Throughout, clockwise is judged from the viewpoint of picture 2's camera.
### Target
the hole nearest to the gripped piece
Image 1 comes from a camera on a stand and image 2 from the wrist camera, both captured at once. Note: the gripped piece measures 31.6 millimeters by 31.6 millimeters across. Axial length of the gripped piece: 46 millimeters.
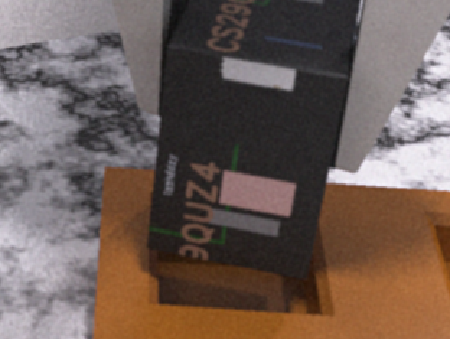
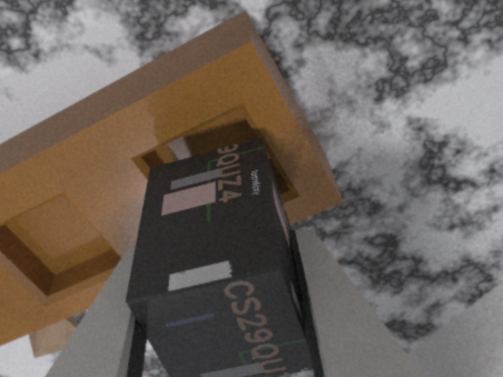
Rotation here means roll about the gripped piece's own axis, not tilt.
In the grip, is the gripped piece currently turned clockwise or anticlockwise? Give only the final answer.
Anticlockwise
